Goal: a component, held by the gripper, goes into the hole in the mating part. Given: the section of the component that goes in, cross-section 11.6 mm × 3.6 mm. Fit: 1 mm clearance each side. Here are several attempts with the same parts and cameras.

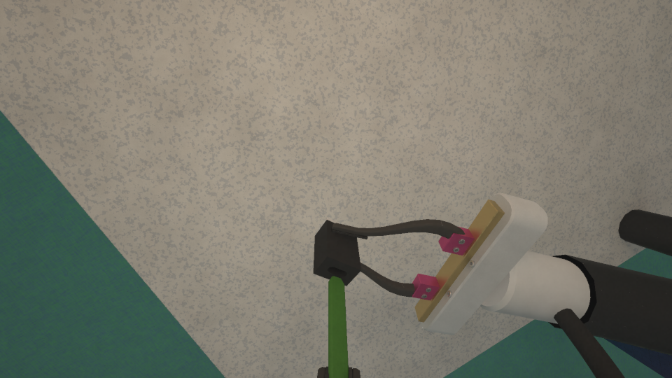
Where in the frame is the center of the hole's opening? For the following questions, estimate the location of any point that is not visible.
(337, 271)
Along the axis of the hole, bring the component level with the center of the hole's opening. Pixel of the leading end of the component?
(336, 277)
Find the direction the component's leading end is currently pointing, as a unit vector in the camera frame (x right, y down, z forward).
[-0.03, -0.62, 0.78]

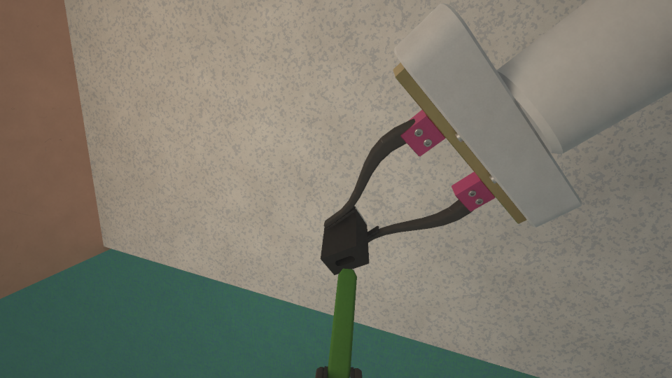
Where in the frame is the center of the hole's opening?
(344, 261)
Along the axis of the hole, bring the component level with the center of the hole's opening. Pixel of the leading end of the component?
(348, 262)
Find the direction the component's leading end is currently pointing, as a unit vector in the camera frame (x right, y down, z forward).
[0.10, -0.79, 0.61]

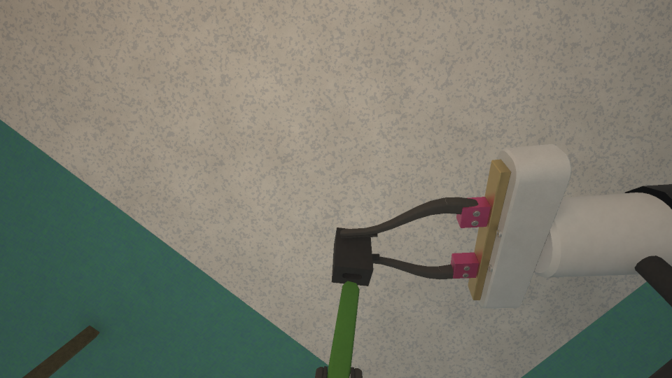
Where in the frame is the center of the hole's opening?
(352, 276)
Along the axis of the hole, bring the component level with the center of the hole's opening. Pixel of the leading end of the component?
(351, 278)
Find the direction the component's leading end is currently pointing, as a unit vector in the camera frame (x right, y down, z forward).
[0.15, -0.54, 0.83]

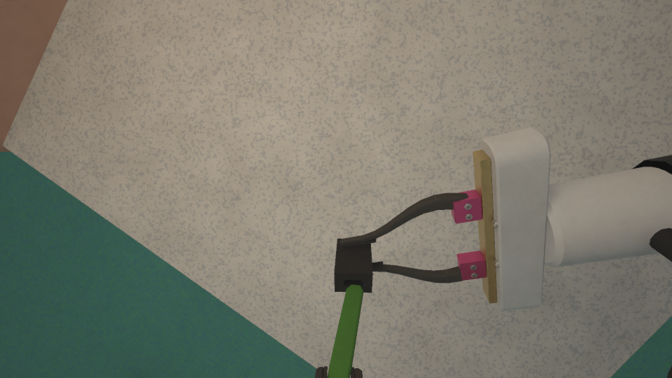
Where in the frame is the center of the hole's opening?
(353, 283)
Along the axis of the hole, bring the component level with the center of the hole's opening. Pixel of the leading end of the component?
(355, 283)
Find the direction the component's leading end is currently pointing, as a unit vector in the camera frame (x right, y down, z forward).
[0.19, -0.49, 0.85]

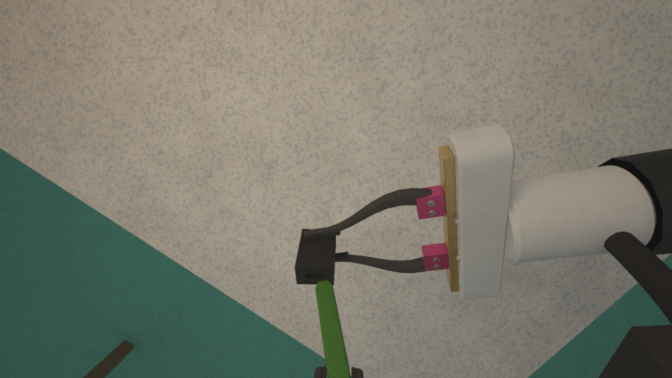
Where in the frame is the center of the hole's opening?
(314, 276)
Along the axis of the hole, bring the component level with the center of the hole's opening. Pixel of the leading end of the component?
(323, 276)
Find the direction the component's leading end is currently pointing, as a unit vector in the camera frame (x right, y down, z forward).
[-0.19, -0.57, 0.80]

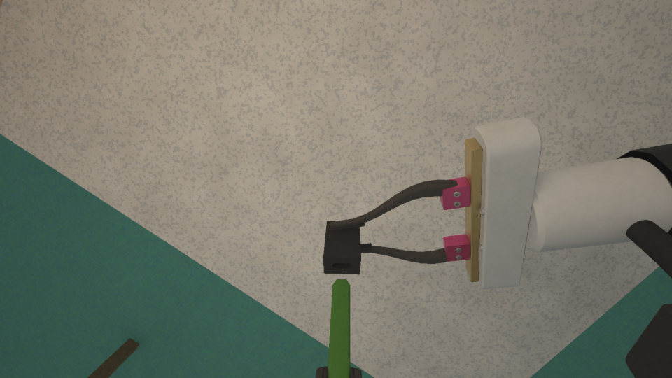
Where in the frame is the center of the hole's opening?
(342, 265)
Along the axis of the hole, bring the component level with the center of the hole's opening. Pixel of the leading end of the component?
(342, 265)
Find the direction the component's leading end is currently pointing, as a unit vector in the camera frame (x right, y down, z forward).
[0.03, -0.58, 0.81]

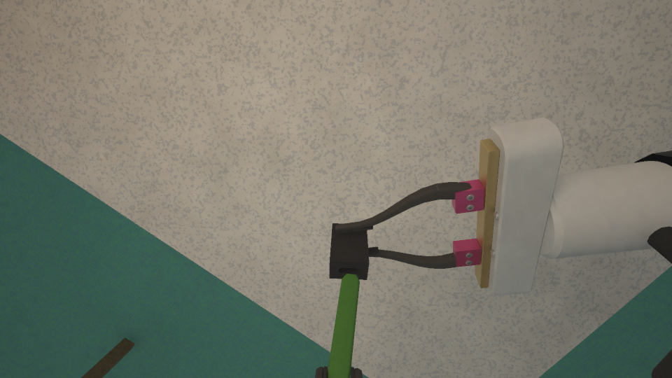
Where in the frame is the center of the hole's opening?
(348, 270)
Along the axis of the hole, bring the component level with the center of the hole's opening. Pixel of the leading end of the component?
(351, 267)
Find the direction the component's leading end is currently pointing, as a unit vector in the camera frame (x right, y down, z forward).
[0.14, -0.68, 0.71]

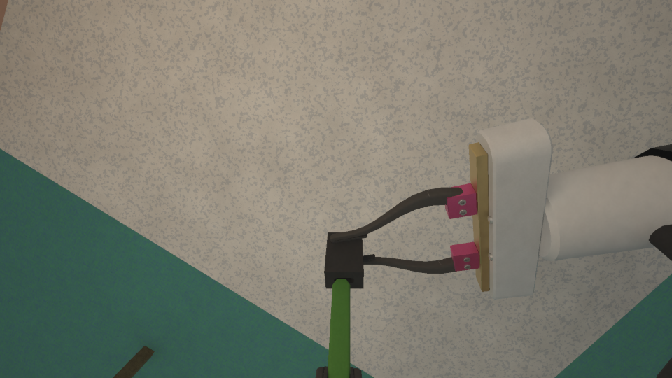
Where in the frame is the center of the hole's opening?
(344, 280)
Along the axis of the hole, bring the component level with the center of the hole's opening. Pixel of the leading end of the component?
(341, 279)
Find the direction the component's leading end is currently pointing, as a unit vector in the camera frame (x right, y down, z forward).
[0.03, -0.58, 0.81]
